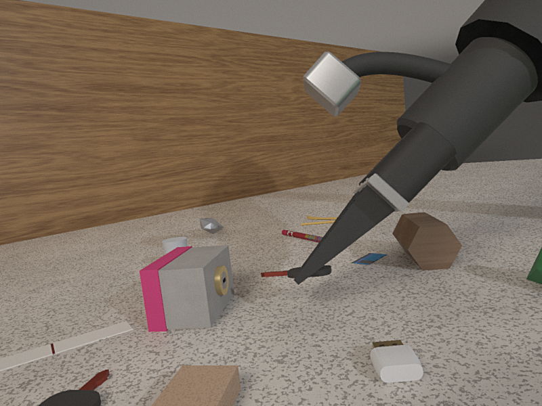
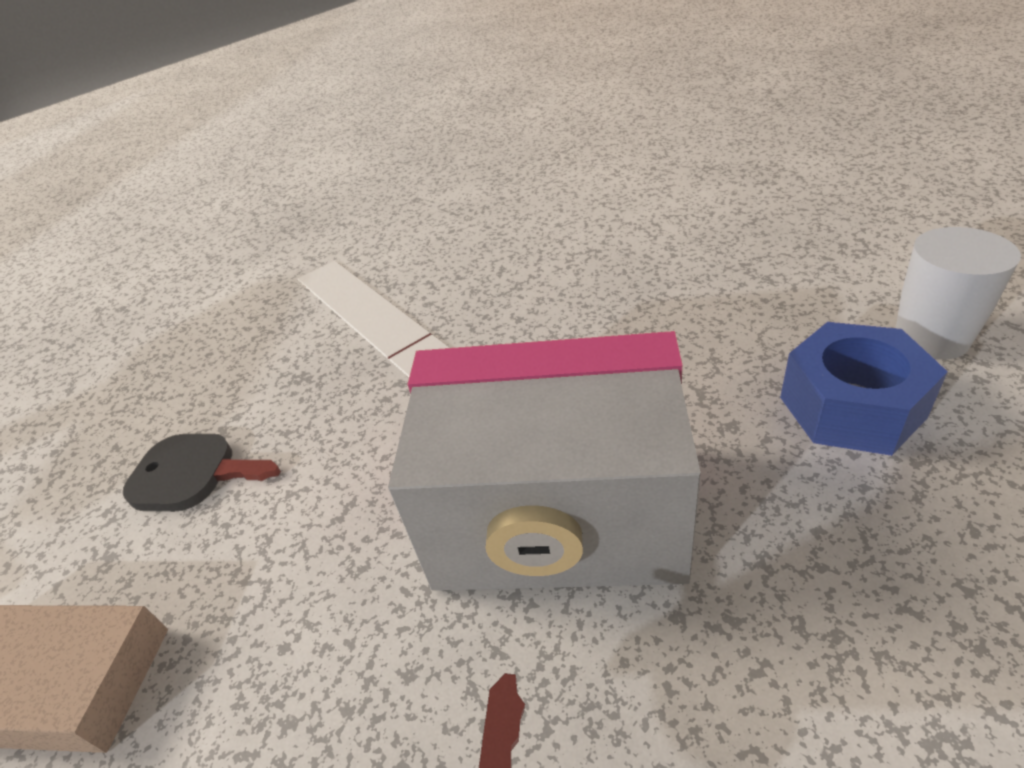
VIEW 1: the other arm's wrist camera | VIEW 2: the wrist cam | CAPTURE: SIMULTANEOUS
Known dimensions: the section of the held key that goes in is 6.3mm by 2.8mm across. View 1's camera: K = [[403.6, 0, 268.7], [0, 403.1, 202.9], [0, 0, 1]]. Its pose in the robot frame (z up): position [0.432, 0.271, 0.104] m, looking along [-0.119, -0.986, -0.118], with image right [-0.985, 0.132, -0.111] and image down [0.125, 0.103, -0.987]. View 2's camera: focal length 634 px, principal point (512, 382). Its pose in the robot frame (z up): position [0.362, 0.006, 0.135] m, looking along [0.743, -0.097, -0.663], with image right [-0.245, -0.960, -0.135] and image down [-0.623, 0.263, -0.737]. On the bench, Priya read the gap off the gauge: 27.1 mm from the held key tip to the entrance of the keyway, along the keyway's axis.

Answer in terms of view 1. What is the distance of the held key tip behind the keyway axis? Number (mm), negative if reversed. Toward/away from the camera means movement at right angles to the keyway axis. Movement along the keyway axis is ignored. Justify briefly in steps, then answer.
View 1: tip at (261, 274), keyway at (224, 280)
View 2: tip at (510, 677), keyway at (533, 550)
Let g be the gap along the axis, d the offset away from view 1's camera, and s the offset downward in view 1
s ≈ -2.2 mm
In view 1 it looks 24.7 mm out along the axis: 0.95 g + 0.3 d = 24.7
In view 2 it looks -3.5 mm across the axis (right is positive): 0.99 d - 0.17 s = -3.5
Solving: g = 27.2 mm, d = -3.9 mm
So: -3.9
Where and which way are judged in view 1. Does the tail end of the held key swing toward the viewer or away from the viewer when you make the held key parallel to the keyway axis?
away
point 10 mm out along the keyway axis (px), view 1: (238, 279)
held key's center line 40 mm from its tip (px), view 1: (321, 270)
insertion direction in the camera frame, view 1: [-0.98, 0.09, 0.18]
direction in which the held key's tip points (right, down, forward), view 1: [-0.96, 0.11, 0.24]
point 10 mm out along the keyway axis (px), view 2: (532, 594)
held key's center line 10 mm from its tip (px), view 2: (502, 739)
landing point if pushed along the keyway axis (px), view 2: (517, 541)
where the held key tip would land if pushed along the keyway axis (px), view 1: (222, 277)
